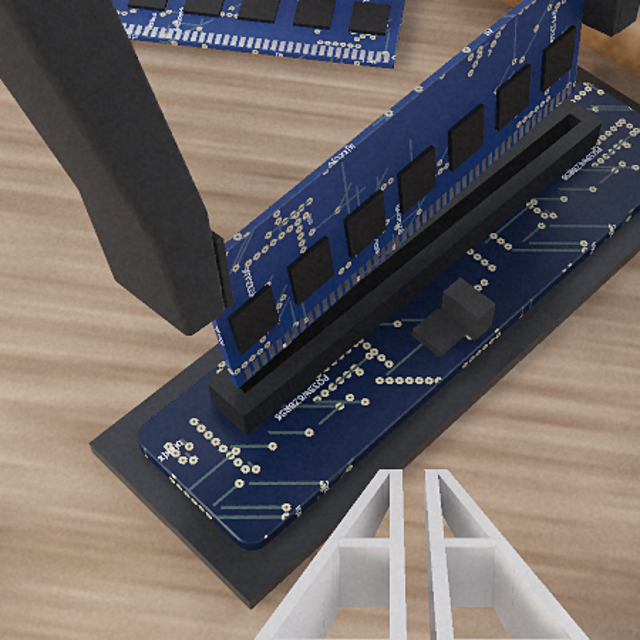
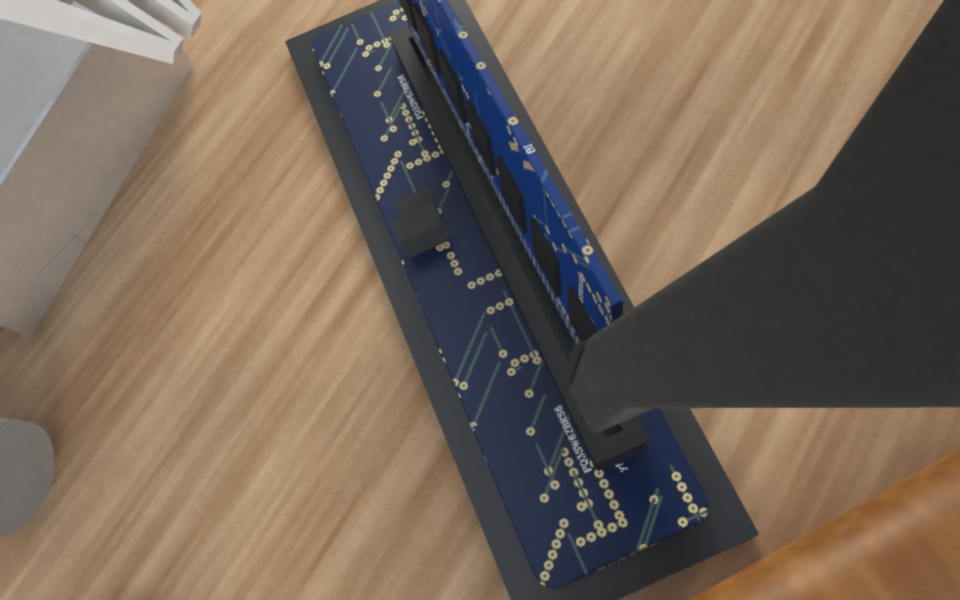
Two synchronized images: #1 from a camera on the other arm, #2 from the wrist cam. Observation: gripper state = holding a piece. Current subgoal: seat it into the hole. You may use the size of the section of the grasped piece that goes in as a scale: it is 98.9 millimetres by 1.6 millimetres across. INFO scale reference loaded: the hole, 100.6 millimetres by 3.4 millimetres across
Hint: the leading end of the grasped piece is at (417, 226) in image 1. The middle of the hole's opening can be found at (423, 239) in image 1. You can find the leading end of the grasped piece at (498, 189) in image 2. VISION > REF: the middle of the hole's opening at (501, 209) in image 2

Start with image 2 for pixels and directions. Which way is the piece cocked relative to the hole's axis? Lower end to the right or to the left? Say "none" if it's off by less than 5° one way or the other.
none
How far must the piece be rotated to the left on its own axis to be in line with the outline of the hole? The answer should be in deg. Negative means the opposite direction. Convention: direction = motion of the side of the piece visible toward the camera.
0
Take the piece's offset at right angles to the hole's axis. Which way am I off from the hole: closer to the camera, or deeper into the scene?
Deeper into the scene.
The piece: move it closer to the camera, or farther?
Closer
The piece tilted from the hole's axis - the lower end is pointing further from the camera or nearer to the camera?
nearer
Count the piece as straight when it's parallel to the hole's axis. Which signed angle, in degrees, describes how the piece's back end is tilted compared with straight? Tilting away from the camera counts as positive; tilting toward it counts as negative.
+5°
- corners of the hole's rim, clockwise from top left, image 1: (236, 379), (567, 115), (579, 123), (249, 390)
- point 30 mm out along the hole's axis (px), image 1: (433, 134)
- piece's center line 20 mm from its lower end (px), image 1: (413, 158)
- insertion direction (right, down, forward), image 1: [-0.04, 0.56, 0.83]
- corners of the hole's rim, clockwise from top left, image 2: (409, 41), (423, 35), (620, 425), (603, 433)
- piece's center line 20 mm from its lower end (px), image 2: (486, 121)
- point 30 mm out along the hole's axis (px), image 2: (480, 122)
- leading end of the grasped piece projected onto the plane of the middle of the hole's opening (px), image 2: (501, 202)
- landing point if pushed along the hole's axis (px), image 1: (415, 242)
